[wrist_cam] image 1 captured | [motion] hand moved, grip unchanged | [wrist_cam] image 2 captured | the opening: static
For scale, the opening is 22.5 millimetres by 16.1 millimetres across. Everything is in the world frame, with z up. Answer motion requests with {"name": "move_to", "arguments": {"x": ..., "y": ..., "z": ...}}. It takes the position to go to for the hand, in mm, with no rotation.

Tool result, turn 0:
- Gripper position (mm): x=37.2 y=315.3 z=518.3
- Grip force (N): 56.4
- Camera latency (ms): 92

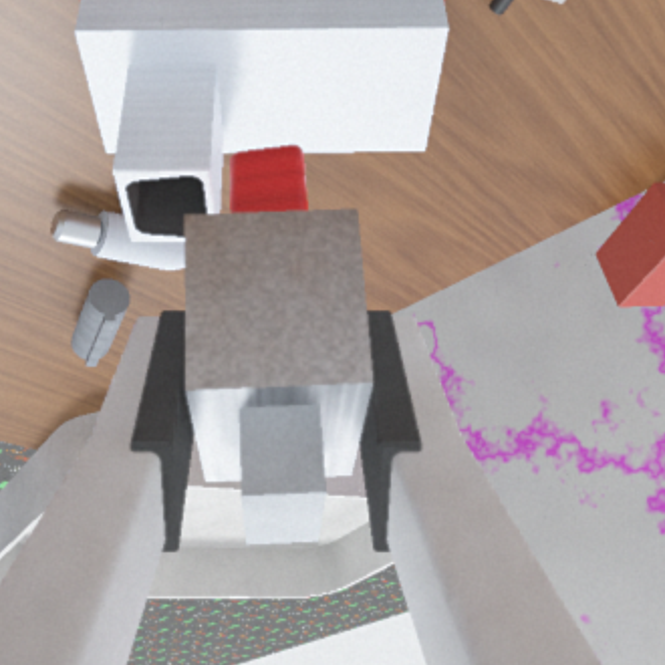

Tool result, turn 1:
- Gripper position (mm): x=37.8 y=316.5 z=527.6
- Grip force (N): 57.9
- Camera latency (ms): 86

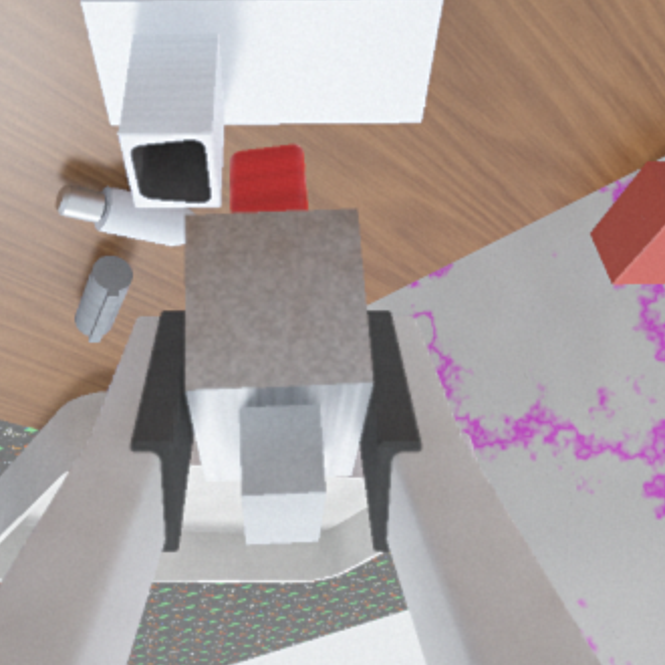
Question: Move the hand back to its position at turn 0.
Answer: {"name": "move_to", "arguments": {"x": 37.2, "y": 315.3, "z": 518.3}}
